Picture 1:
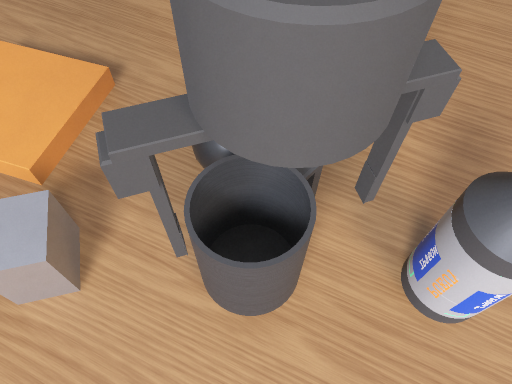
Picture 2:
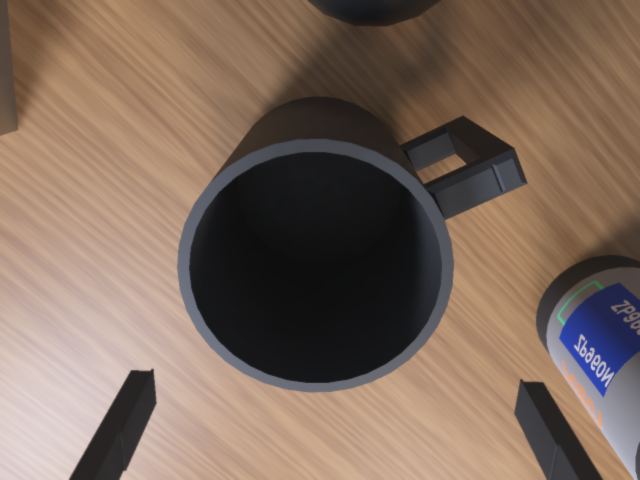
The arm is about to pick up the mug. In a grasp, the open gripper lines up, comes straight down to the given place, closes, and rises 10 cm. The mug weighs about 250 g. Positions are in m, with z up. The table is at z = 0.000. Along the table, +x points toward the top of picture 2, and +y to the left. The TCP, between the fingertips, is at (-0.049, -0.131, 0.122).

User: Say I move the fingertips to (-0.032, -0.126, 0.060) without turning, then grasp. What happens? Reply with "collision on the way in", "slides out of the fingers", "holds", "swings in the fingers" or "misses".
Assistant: holds

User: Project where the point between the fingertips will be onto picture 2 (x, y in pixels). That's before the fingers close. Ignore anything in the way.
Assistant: (319, 250)

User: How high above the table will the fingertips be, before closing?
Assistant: 0.060 m
